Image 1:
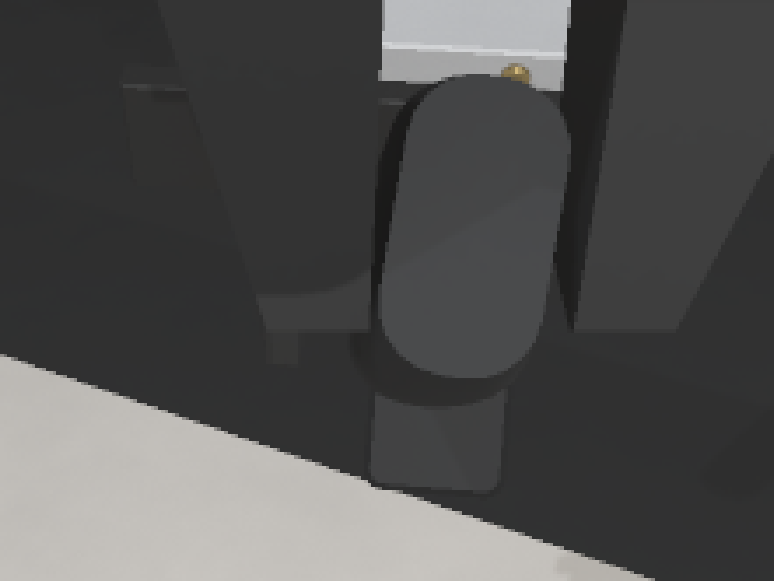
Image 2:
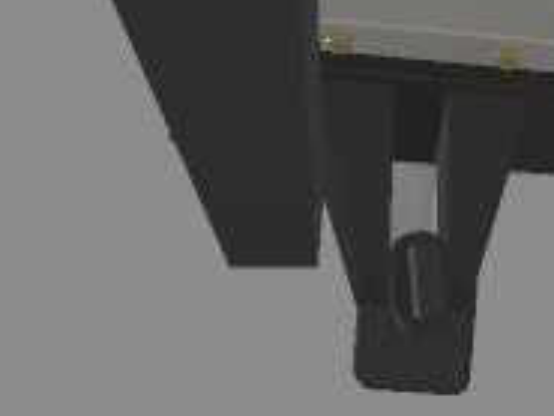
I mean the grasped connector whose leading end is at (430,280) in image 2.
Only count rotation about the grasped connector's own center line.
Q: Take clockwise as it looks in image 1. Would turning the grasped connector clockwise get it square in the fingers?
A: No
